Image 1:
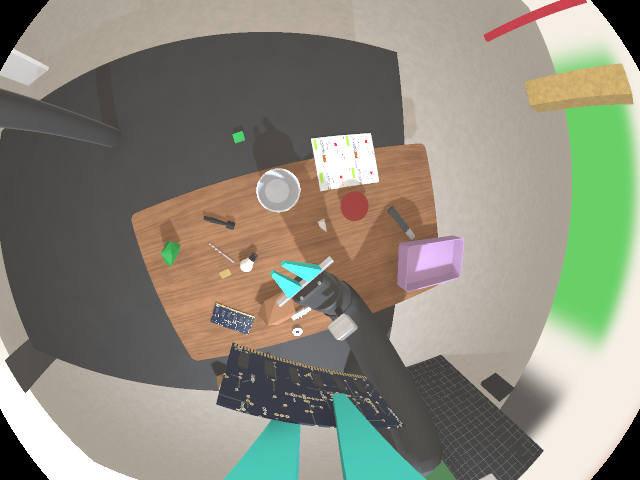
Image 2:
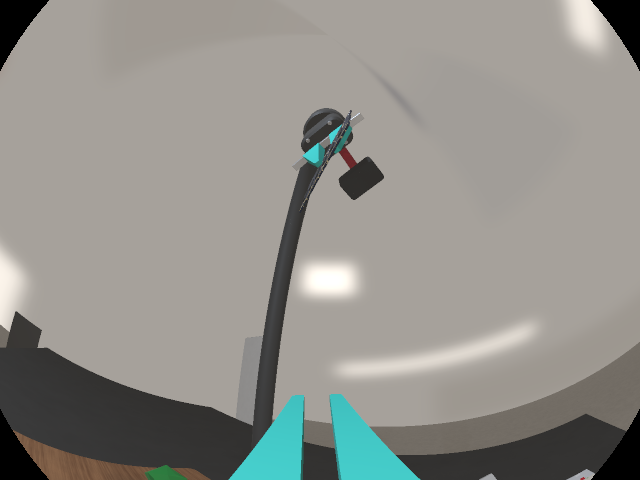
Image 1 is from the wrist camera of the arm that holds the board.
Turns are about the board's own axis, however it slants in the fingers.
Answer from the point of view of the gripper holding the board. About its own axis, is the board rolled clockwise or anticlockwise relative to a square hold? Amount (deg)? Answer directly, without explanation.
clockwise, 24 degrees

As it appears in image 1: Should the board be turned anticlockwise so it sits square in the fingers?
yes

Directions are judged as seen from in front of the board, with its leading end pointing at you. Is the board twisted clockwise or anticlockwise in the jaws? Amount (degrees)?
anticlockwise, 24 degrees

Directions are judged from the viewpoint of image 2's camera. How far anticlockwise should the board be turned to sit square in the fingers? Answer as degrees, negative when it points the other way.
-24

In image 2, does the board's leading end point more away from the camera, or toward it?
toward
